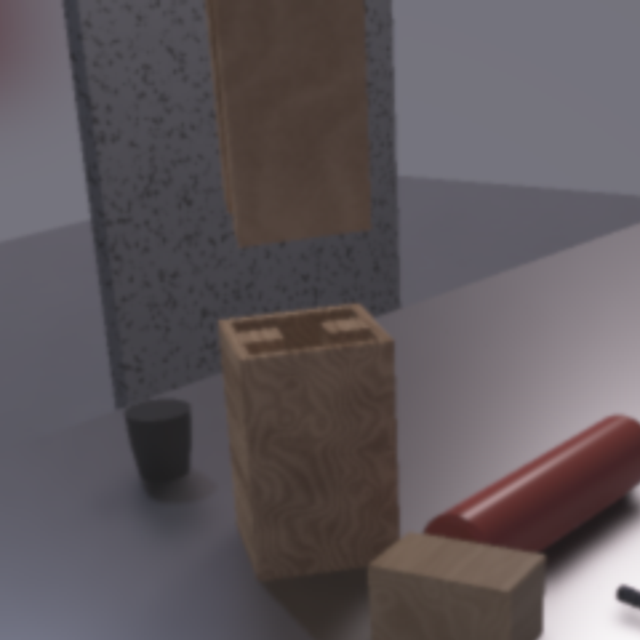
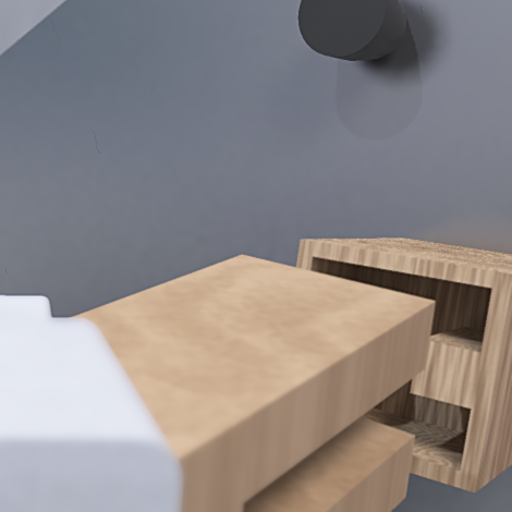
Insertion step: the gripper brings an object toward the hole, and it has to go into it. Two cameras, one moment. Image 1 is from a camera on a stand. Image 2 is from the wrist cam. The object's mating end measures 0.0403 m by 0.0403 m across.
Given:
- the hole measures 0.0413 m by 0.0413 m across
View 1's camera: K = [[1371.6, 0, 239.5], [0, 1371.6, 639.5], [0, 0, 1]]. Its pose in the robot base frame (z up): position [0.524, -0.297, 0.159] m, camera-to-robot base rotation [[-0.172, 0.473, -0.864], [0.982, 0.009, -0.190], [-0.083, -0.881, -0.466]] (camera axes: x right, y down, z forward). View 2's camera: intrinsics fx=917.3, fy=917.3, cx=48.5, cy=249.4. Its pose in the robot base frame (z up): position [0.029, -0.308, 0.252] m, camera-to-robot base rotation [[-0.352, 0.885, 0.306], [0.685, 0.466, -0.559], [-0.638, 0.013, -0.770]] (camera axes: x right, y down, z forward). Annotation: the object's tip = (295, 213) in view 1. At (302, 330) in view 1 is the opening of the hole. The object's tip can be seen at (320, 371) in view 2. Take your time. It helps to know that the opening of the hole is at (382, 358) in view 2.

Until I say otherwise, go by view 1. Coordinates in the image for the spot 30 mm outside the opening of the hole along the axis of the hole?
(296, 236)

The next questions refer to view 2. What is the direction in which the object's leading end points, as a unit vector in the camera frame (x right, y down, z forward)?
[0.68, -0.19, 0.71]

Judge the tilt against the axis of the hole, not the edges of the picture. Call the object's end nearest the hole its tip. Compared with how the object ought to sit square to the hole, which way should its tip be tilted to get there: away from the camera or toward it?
Away from the camera

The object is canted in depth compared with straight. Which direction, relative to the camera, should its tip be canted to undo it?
Away from the camera

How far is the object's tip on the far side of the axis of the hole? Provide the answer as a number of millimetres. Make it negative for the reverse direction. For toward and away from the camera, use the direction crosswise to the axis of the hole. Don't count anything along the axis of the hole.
-1

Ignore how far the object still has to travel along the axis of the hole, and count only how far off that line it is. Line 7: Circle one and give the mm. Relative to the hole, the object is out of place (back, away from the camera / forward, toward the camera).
Forward, toward the camera, 1 mm

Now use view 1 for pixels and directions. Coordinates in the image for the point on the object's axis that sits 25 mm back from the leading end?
(289, 133)

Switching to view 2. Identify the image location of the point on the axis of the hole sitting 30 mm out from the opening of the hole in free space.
(331, 373)

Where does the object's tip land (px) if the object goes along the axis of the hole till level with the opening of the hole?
(384, 353)

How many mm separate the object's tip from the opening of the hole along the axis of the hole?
37 mm

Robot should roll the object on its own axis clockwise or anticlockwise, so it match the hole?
anticlockwise

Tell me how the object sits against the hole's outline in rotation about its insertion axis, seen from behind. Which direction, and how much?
Clockwise, 2 degrees

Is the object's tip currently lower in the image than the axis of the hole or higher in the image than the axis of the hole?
higher

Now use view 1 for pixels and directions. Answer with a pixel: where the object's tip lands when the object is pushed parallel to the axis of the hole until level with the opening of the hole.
(302, 329)

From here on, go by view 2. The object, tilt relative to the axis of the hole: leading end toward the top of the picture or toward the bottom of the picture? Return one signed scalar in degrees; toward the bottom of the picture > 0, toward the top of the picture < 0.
-8

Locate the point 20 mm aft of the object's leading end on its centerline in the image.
(270, 401)
